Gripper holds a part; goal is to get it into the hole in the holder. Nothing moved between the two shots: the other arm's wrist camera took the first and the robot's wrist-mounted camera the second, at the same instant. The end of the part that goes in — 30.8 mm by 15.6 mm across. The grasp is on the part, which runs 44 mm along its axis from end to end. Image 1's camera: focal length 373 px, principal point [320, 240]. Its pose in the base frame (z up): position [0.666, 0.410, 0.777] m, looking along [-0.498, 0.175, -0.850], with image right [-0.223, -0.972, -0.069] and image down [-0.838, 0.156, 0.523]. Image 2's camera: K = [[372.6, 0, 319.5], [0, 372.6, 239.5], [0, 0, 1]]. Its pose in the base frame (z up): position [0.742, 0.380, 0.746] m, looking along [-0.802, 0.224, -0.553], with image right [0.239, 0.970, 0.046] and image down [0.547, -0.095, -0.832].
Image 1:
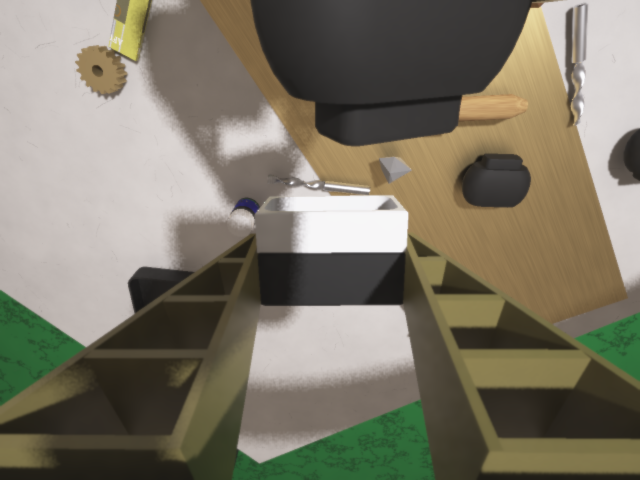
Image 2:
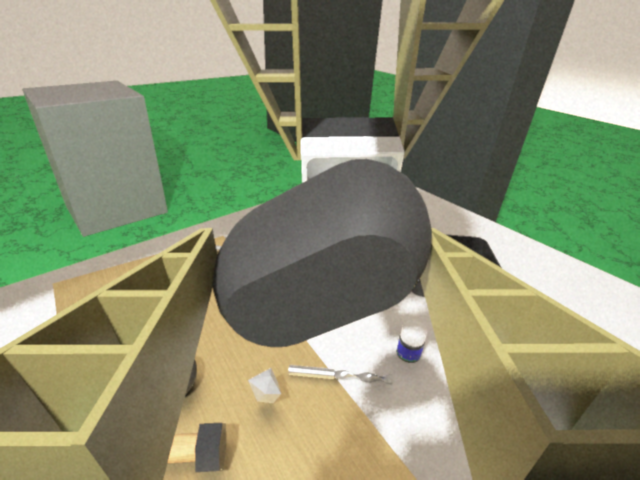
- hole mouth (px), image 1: [330, 203]
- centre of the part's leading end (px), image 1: [386, 131]
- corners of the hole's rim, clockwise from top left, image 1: [272, 197], [389, 196], [400, 209], [261, 211]
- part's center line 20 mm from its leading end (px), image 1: [396, 29]
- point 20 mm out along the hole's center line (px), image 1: [330, 119]
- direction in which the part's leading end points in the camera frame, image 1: [-0.01, 0.87, 0.50]
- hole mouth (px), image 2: [351, 176]
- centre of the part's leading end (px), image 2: [317, 199]
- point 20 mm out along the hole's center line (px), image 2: [357, 215]
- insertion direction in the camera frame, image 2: [-0.04, -0.74, 0.67]
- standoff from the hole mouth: 17.3 mm
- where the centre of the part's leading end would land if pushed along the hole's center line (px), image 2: [315, 166]
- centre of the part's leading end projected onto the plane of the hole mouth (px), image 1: [383, 206]
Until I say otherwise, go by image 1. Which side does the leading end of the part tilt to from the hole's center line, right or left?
left
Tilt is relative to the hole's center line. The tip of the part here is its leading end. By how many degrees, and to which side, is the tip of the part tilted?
2.7° to the left
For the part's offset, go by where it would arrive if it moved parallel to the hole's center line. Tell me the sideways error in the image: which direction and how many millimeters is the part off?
Right, 12.9 mm
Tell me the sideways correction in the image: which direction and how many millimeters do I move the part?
Left, 12.9 mm
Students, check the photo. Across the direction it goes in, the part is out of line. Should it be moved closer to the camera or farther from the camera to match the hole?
Farther
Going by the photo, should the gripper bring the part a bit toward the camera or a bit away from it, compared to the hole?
A bit away from the camera, 3.7 mm.
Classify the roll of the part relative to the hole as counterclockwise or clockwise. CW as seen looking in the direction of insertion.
counterclockwise
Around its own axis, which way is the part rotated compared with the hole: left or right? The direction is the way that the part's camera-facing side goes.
right
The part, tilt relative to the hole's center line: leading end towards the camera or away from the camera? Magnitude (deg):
away, 12.2°
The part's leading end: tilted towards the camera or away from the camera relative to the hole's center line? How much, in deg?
away, 12.2°
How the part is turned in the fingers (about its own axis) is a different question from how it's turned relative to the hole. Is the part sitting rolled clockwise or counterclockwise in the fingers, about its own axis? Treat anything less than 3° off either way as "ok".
counterclockwise
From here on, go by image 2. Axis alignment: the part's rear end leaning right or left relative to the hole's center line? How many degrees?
left, 0.4°
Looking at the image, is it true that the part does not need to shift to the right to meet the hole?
No
